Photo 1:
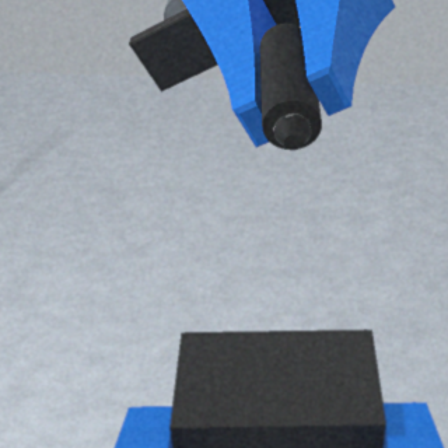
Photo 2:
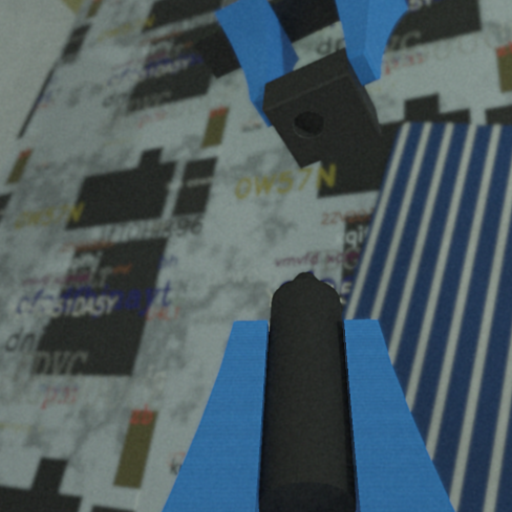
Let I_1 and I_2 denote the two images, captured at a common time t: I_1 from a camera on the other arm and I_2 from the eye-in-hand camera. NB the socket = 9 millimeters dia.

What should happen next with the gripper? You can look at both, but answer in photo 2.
Tilt the gripped part's tail end 3 degrees away from the camera, pivoting on its leading end. Shift the gripped part 0.13 cm right and 0.20 cm away from the camera. Then guide it straight in.
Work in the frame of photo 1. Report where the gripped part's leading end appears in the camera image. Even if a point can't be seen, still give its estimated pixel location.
(293,142)
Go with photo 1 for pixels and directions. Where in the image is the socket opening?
(302,373)
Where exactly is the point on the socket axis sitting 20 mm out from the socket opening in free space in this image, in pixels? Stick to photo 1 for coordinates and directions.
(297,278)
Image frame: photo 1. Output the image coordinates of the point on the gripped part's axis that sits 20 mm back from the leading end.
(289,91)
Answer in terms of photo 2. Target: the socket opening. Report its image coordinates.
(308,124)
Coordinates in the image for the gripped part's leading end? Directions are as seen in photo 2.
(305,279)
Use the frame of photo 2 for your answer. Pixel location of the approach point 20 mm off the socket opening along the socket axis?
(309,168)
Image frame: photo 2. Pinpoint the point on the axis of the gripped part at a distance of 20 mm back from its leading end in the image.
(306,369)
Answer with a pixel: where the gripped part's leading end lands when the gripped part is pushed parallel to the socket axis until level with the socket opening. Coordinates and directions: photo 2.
(304,119)
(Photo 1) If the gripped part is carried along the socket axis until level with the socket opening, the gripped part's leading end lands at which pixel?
(304,363)
